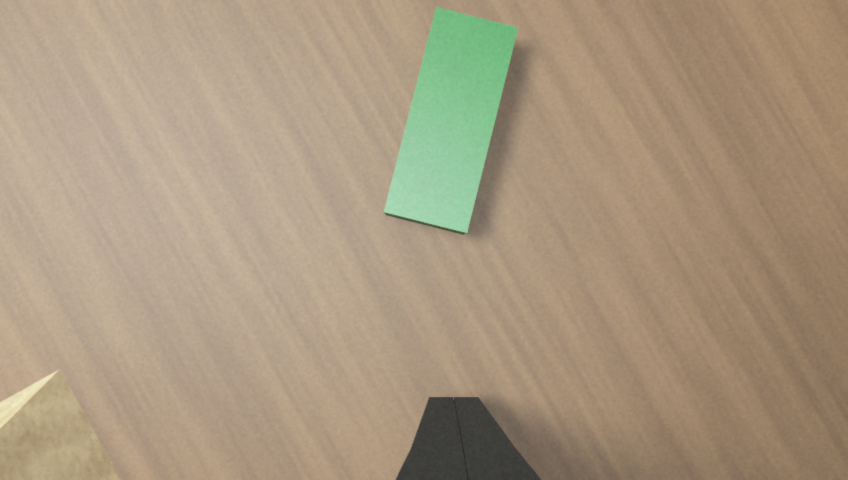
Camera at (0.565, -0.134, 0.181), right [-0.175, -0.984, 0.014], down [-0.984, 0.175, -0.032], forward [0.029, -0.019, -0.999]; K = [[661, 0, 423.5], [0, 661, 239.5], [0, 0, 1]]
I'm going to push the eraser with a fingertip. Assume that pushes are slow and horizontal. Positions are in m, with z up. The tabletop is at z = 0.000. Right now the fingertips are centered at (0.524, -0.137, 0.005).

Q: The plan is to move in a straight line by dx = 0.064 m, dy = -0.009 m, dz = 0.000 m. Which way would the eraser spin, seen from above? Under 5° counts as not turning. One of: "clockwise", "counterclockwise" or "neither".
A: neither
